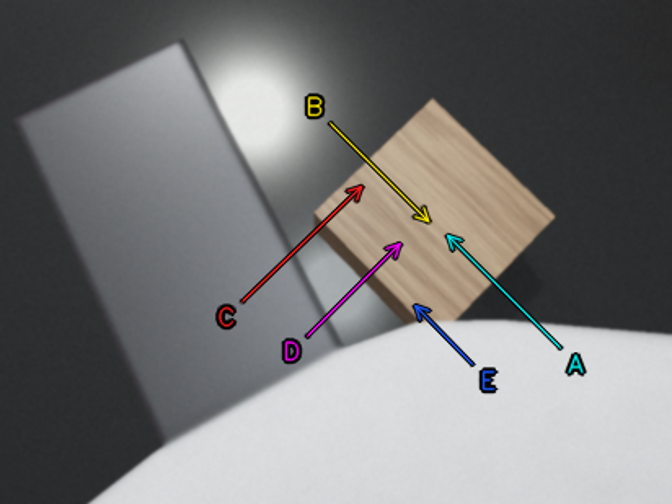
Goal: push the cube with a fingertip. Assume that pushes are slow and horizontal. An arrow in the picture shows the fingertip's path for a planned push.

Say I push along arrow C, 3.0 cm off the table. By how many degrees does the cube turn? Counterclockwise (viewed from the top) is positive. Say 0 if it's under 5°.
-35
